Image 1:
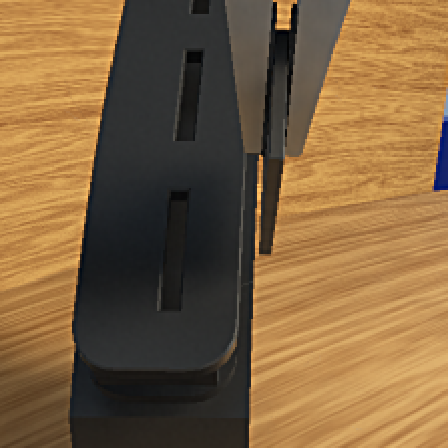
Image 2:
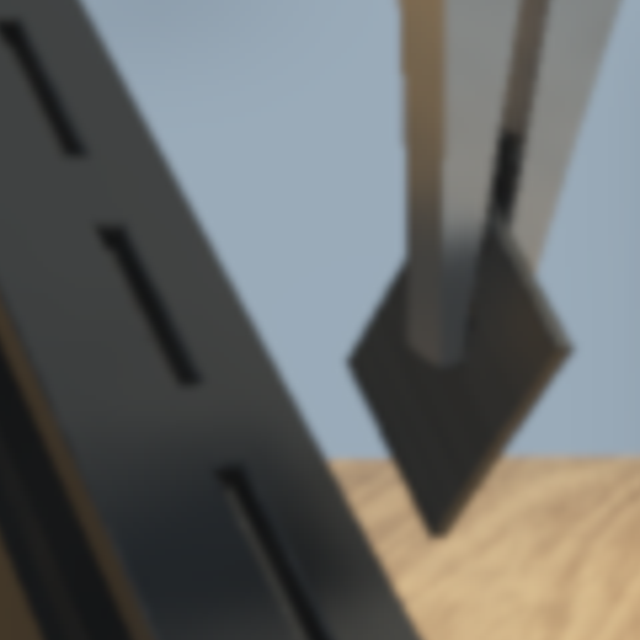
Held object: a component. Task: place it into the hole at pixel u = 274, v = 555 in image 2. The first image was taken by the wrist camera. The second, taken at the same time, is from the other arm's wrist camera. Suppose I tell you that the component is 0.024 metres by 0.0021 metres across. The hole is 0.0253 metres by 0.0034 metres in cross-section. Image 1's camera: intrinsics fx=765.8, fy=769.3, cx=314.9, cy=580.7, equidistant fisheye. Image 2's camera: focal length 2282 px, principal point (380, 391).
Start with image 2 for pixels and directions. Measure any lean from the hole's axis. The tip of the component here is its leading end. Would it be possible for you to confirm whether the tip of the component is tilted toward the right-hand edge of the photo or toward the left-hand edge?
It is tilted toward the left-hand edge.
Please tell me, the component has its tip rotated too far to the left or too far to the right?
Too far to the left.
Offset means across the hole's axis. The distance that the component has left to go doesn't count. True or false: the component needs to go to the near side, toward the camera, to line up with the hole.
True
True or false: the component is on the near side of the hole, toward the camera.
False
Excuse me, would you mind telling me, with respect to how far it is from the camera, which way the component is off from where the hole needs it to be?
Too far from the camera
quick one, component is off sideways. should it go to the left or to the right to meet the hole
to the left
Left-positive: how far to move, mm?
6.2 mm
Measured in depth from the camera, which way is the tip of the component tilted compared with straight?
Away from the camera
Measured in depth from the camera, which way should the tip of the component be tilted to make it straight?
Toward the camera
